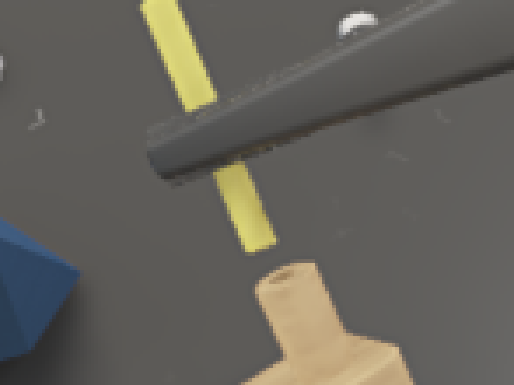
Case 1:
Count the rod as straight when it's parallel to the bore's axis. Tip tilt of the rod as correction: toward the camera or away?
As correction, the tip should be tilted 6° away from the camera.

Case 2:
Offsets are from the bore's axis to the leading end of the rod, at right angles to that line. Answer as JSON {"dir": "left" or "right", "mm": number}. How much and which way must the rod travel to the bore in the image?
{"dir": "right", "mm": 1.3}

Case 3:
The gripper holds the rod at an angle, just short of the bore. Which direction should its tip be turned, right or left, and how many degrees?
Right, 2 degrees

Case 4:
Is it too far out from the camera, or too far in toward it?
Too far in toward the camera, 3.5 mm.

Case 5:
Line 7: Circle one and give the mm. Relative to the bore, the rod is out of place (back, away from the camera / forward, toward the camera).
Forward, toward the camera, 3.5 mm

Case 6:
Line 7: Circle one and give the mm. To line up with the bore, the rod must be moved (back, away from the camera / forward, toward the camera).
Back, away from the camera, 3.5 mm
